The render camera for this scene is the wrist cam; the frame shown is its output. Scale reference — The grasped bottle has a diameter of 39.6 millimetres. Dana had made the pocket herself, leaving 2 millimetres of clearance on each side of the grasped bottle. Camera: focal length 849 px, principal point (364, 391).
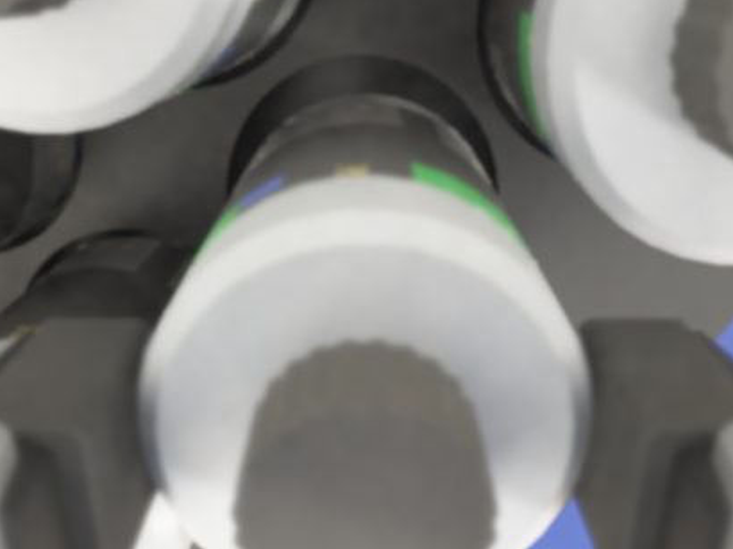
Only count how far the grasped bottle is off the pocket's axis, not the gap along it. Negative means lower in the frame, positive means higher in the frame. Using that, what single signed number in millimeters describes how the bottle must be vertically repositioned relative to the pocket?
+2.9 mm
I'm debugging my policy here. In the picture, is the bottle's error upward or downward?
Downward
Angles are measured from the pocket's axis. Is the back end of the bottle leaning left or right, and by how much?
Right, 2°
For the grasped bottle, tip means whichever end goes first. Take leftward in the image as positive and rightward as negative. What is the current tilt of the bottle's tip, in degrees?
2°
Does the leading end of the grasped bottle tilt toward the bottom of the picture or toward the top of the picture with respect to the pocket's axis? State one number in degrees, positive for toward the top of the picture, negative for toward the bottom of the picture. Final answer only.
1
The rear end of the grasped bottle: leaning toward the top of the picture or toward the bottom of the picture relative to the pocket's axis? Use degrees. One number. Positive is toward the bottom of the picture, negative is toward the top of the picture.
1
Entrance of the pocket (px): (361, 200)
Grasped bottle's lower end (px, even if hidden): (364, 223)
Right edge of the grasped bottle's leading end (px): (476, 223)
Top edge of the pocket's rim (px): (361, 54)
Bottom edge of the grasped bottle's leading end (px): (364, 327)
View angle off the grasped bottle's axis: 16 degrees
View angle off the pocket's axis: 13 degrees
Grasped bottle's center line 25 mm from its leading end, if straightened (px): (357, 271)
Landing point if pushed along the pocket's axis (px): (365, 218)
